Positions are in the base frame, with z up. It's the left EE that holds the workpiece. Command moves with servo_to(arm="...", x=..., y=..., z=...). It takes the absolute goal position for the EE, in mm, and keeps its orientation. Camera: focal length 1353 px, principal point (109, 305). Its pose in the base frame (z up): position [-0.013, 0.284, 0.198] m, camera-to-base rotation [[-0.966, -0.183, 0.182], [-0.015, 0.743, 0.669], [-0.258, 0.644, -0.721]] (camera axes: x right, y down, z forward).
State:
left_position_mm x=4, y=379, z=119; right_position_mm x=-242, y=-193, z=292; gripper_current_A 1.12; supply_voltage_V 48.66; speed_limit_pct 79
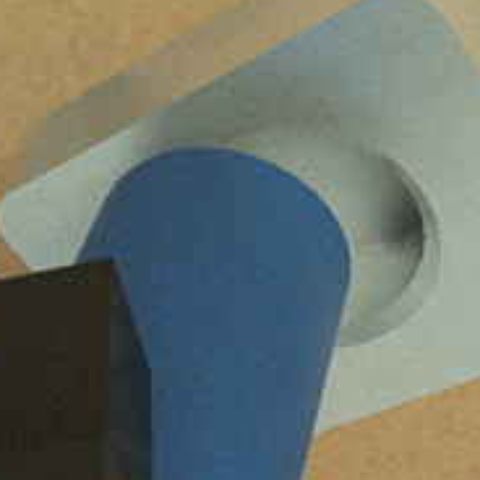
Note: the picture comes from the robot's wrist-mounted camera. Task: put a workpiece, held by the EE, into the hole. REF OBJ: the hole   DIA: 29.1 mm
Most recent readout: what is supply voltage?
48.66 V
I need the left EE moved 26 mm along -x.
servo_to(arm="left", x=-22, y=379, z=119)
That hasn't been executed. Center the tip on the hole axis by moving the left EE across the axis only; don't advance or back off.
servo_to(arm="left", x=-3, y=383, z=119)
